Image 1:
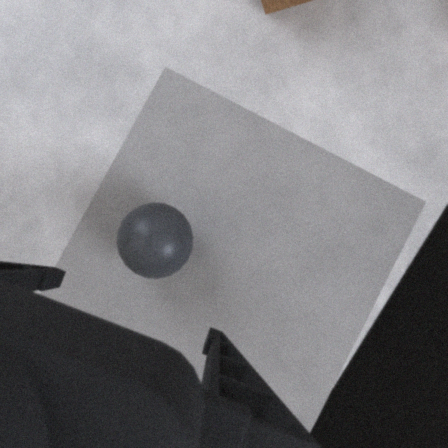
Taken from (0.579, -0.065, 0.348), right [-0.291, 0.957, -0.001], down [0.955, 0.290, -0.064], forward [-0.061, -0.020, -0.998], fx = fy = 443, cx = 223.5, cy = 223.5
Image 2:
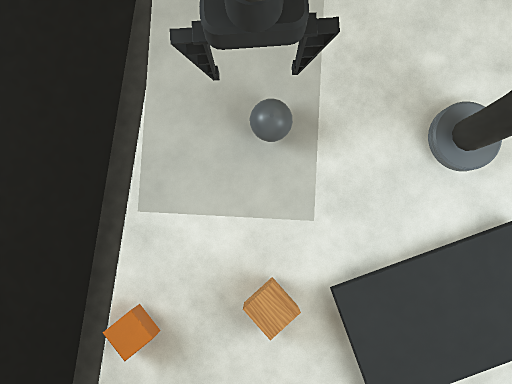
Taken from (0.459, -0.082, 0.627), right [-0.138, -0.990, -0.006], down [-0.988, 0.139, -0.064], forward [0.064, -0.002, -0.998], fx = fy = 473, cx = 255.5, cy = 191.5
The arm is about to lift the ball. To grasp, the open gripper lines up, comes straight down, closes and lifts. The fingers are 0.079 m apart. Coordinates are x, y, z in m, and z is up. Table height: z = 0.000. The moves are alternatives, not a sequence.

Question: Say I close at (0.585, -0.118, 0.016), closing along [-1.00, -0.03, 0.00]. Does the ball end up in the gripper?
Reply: Yes.

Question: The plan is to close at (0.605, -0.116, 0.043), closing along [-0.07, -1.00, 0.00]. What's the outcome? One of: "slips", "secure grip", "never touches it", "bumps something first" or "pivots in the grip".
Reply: slips

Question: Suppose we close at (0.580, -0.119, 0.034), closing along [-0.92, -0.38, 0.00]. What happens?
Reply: It's held firmly, and lifts cleanly.

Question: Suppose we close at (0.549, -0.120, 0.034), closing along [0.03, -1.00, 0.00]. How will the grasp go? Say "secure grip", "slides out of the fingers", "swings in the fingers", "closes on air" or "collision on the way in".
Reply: closes on air
